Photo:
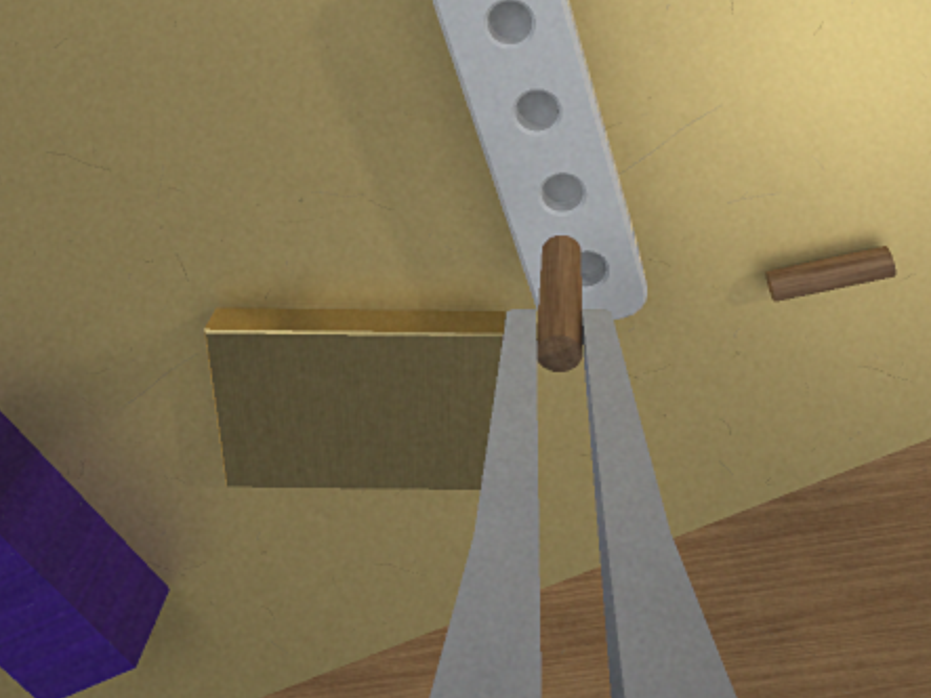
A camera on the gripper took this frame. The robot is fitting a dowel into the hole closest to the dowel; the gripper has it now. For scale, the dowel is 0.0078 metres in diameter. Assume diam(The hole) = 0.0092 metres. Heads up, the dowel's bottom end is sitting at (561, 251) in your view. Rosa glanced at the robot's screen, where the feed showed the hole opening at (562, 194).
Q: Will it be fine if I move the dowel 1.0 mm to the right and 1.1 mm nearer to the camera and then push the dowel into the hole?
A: Not yet. Swing the dowel's back end 3 degrees to the right and 3 degrees nearer to the camera, pivoting on its leading end. Then make that move, and push it straight in.
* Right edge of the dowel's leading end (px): (581, 251)
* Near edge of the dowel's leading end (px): (560, 235)
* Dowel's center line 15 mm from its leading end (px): (560, 298)
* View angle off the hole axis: 27 degrees
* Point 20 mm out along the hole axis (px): (565, 241)
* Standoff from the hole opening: 22.1 mm
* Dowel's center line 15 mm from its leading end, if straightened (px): (564, 294)
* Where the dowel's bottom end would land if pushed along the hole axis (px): (558, 199)
